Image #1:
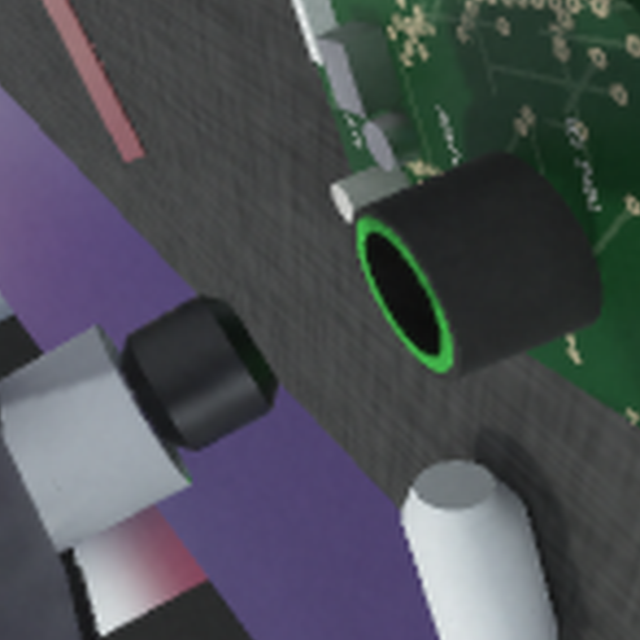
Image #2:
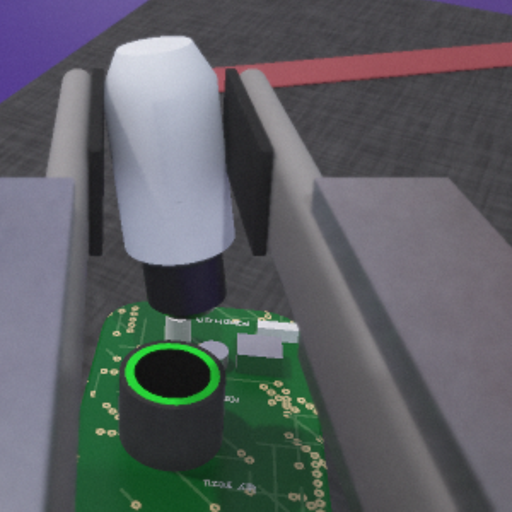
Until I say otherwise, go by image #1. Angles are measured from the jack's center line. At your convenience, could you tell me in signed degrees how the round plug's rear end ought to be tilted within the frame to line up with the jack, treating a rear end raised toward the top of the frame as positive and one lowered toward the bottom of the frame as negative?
+6°
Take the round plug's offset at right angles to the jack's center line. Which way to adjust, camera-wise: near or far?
Far.
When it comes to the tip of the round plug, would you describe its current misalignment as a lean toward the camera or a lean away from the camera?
Toward
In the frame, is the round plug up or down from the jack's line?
It's up from the line in the frame.
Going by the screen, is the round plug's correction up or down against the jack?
The correction is down on the screen.
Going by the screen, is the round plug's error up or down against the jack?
The error is up on the screen.
